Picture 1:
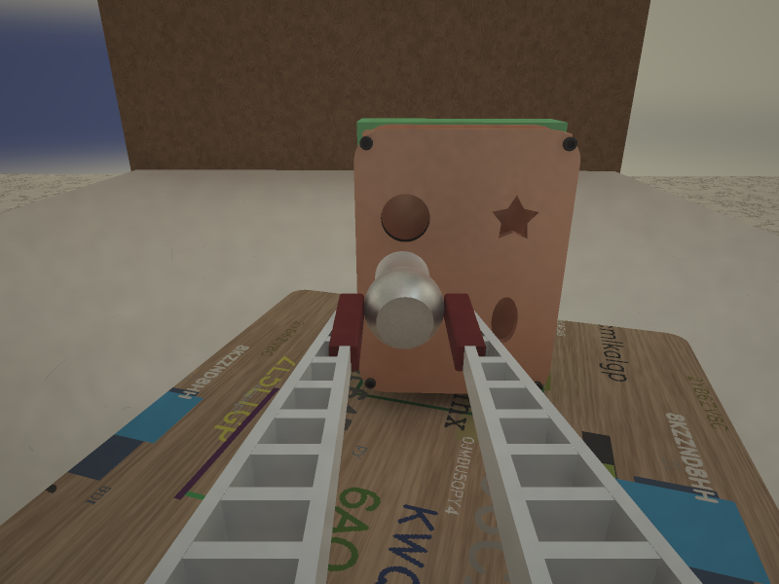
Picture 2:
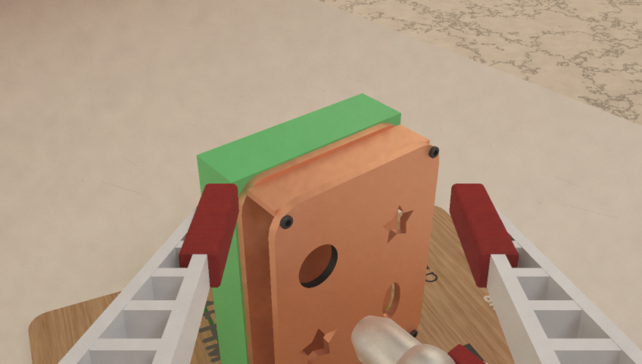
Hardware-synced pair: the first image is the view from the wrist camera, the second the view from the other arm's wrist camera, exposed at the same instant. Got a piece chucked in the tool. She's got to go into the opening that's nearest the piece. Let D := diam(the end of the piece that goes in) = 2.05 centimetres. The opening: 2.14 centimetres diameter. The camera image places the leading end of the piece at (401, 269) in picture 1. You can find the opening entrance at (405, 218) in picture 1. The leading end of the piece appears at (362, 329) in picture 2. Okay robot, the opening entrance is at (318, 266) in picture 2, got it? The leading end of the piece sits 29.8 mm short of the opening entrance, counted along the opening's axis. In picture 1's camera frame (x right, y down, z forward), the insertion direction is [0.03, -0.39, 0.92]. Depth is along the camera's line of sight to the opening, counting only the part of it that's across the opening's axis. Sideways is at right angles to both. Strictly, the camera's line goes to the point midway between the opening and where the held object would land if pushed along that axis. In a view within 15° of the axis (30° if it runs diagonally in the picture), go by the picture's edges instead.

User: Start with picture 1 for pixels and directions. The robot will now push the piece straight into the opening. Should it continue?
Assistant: No. Tilt the piece's rear end 2 deg to the left and 2 deg nearer to the camera, pivoting on its leading end. Move the piece 1 mm to the right and 13 mm nearer to the camera. Then push it straight in.
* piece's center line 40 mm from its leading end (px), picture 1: (404, 316)
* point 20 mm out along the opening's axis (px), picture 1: (405, 230)
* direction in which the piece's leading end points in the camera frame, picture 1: [0.00, -0.42, 0.91]
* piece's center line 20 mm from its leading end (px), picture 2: (398, 359)
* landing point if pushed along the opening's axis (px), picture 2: (316, 289)
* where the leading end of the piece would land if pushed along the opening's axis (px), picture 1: (402, 246)
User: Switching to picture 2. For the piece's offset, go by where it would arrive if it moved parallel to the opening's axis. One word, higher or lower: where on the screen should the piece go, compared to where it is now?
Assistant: higher
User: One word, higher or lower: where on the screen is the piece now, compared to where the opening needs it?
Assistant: lower
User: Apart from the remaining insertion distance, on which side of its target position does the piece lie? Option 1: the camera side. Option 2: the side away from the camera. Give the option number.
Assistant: 2
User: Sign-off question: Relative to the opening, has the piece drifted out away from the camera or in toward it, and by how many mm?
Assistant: Out away from the camera, 10 mm
